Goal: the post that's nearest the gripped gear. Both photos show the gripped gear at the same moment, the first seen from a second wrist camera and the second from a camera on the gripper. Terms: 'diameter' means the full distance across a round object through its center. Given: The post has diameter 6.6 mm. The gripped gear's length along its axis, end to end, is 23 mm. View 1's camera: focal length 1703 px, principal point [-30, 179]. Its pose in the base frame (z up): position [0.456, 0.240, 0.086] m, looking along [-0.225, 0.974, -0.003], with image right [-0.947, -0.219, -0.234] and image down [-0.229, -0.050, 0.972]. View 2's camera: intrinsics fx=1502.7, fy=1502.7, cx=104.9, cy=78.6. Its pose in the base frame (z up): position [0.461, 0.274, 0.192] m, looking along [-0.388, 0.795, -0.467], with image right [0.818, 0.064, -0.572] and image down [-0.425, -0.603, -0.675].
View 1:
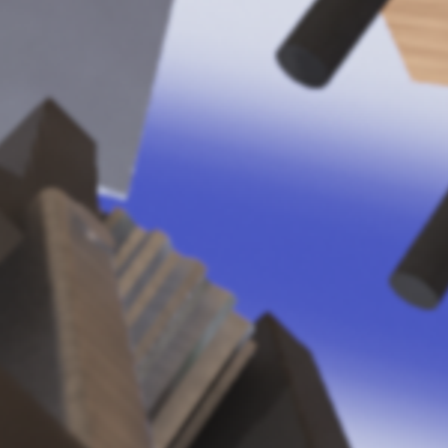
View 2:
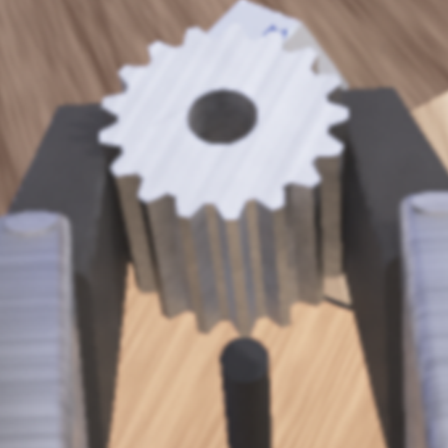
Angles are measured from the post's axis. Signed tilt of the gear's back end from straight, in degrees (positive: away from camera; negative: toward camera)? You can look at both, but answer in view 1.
+3°

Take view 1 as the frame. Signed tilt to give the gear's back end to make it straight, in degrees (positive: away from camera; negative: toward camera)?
-3°
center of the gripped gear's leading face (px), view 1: [145, 277]
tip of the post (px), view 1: [302, 67]
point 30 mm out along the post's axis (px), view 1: [146, 276]
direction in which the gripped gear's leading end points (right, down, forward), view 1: [0.59, -0.74, 0.32]
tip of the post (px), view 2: [244, 359]
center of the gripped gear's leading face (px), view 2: [236, 239]
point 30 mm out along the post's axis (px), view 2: [236, 239]
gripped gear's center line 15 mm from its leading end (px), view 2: [227, 160]
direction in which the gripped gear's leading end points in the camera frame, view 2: [0.13, 0.64, 0.76]
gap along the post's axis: 30 mm
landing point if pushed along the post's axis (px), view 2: [244, 359]
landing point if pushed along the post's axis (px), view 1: [302, 67]

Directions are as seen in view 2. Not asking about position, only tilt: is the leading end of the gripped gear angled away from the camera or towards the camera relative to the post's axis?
towards

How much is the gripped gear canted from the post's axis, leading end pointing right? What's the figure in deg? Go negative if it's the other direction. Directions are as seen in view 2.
2

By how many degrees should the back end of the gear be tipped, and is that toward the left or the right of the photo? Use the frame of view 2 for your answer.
2°, toward the right.
